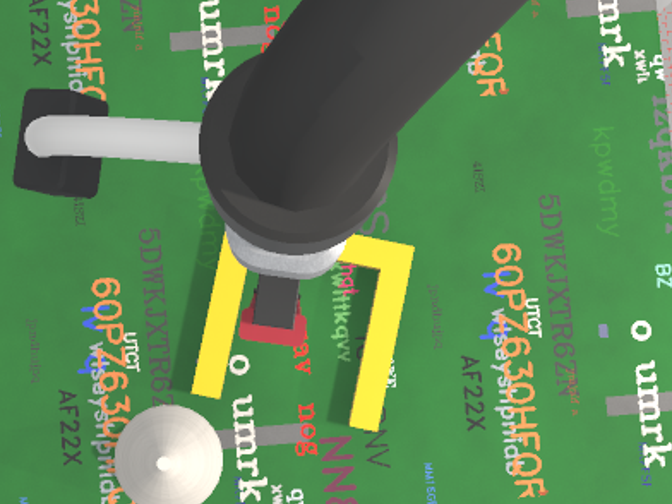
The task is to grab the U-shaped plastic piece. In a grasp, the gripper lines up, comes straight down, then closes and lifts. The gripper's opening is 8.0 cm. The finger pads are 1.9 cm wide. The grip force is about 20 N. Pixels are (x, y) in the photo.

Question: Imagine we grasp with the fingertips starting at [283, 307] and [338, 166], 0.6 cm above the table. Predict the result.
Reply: It's held firmly, and lifts cleanly.
